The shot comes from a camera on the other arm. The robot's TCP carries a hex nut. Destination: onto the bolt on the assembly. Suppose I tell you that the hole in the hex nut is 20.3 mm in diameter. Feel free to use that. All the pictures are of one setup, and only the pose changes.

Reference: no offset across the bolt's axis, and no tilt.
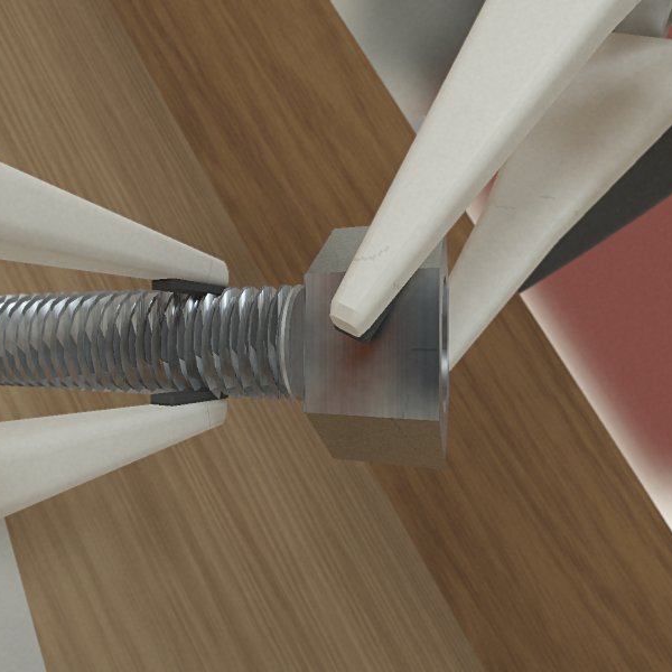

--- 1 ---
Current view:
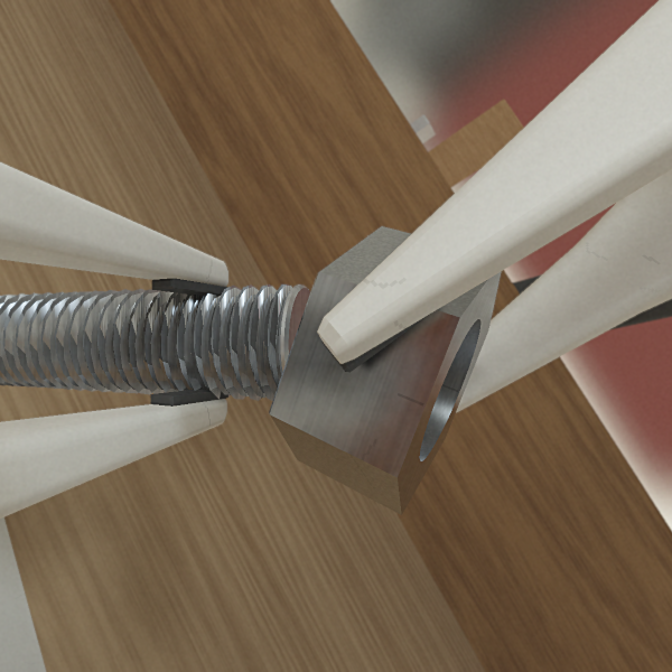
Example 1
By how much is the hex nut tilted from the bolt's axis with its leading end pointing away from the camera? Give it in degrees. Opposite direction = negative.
6.8
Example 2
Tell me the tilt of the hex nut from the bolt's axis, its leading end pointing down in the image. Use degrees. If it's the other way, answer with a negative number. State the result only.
-19.9
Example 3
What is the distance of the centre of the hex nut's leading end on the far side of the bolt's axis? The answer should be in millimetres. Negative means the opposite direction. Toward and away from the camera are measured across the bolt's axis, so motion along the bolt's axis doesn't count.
-6
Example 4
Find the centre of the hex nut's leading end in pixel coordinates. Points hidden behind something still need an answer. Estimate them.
[336, 346]
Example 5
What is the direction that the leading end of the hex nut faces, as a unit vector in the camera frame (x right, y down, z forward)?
[-0.81, -0.34, 0.49]
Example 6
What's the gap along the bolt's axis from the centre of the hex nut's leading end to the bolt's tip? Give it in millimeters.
7 mm

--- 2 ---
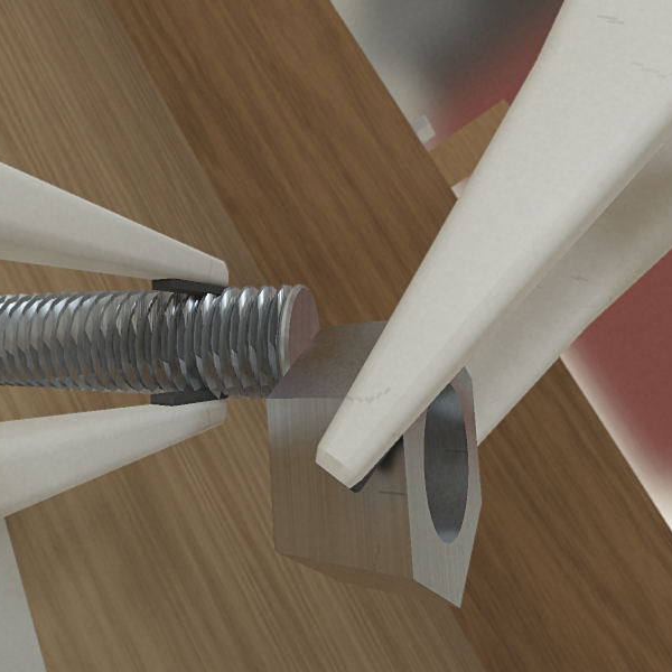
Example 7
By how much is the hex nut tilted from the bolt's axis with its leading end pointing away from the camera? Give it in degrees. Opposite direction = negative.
12.9
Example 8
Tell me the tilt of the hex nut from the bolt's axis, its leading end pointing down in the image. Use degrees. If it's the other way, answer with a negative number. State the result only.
3.0
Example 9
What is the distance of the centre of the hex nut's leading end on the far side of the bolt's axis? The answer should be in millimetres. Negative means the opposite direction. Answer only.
-6
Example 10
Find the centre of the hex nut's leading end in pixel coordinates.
[328, 452]
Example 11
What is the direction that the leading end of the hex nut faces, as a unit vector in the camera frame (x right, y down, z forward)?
[-0.80, 0.08, 0.59]
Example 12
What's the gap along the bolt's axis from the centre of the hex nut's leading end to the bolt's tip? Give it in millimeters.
6 mm

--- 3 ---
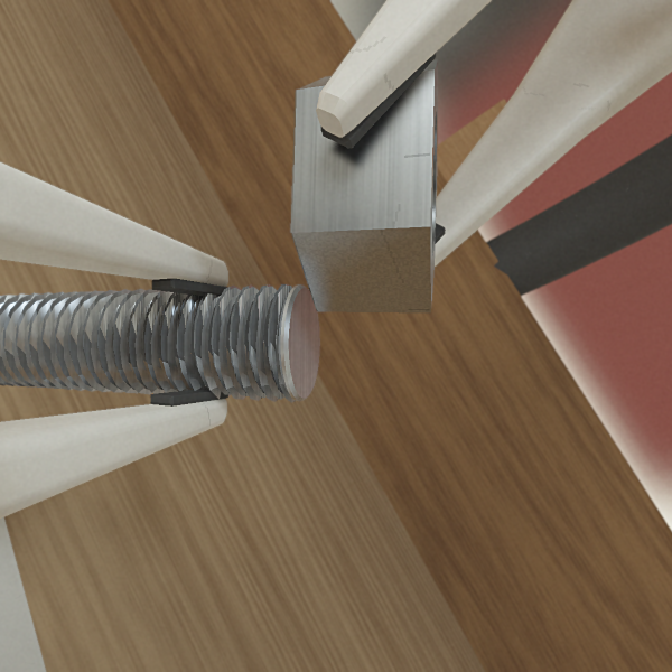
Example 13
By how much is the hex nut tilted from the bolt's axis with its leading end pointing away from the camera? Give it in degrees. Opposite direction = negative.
-2.2
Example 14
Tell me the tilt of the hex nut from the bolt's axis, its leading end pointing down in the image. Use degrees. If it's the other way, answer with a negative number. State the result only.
-1.7
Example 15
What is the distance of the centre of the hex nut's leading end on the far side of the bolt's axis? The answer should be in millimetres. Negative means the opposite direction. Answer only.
0
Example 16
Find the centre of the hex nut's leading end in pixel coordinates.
[319, 194]
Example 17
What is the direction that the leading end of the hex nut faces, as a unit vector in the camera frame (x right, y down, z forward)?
[-0.93, -0.03, 0.37]
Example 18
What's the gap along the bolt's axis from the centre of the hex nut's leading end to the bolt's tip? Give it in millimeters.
3 mm

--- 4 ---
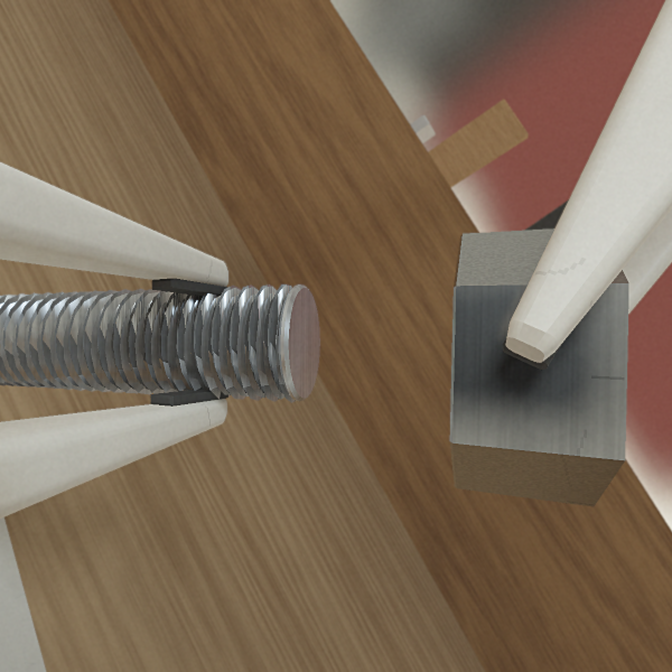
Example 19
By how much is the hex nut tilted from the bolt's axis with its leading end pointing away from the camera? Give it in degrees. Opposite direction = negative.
1.1
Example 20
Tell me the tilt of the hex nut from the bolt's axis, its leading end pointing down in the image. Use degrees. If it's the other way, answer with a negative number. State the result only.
-1.2
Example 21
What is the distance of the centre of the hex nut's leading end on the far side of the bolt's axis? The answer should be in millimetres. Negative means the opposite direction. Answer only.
-1
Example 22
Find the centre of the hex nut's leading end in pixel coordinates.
[457, 360]
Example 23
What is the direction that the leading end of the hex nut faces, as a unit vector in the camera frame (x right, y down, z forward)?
[-0.91, -0.02, 0.42]
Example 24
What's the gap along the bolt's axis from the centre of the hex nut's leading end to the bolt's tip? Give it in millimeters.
23 mm

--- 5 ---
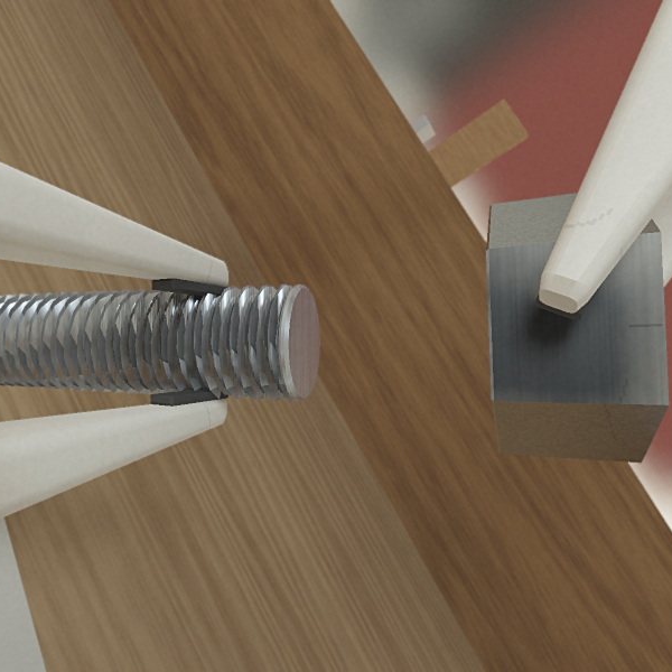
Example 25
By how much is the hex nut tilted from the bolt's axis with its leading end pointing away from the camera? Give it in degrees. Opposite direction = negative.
4.2
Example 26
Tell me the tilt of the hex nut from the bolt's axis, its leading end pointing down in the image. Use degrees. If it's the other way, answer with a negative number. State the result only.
1.9
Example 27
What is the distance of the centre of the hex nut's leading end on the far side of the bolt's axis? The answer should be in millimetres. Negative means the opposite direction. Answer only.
3
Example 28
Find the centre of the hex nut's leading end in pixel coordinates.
[493, 328]
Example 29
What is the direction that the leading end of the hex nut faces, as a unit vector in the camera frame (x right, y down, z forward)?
[-0.88, 0.03, 0.47]
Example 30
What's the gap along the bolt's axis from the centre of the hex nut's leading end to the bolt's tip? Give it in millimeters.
28 mm

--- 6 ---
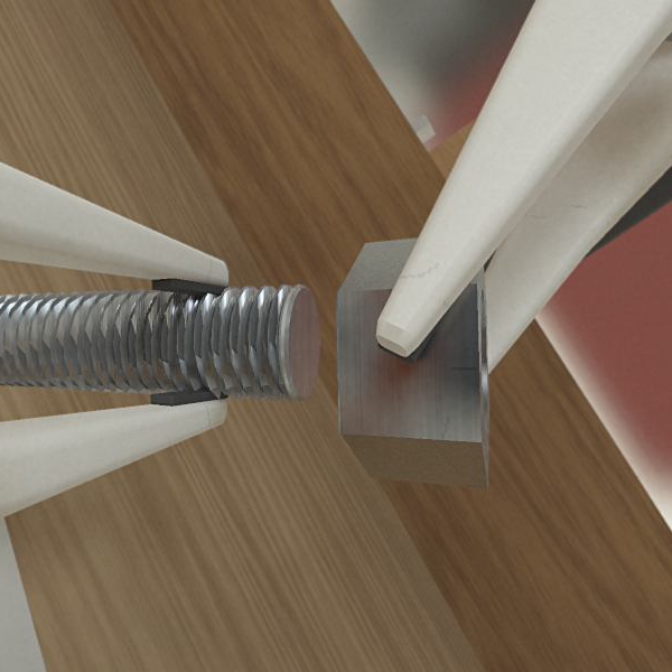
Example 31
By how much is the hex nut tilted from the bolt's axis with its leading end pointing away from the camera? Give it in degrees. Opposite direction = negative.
3.3
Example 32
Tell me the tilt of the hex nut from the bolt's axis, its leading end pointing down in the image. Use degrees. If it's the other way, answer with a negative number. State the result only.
1.4
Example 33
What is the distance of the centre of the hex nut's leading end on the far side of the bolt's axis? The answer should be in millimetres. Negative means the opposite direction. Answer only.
1
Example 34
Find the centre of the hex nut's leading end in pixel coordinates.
[365, 359]
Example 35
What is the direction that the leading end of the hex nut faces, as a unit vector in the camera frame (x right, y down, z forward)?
[-0.89, 0.03, 0.46]
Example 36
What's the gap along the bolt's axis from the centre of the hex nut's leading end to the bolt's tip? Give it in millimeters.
10 mm

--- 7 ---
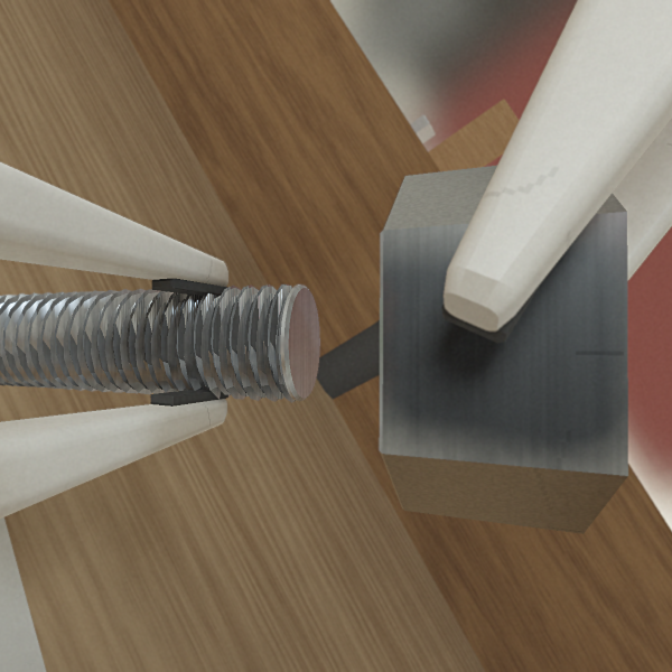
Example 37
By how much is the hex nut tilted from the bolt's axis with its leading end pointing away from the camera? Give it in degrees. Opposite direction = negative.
0.0
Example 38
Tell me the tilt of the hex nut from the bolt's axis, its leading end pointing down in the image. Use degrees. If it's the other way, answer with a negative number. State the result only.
0.0
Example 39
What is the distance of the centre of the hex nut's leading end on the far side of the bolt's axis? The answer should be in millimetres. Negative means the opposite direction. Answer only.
-23
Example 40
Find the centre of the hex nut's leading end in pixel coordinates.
[401, 342]
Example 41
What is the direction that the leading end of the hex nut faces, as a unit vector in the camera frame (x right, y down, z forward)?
[-0.91, 0.00, 0.40]
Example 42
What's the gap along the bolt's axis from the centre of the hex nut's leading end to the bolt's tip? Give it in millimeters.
18 mm
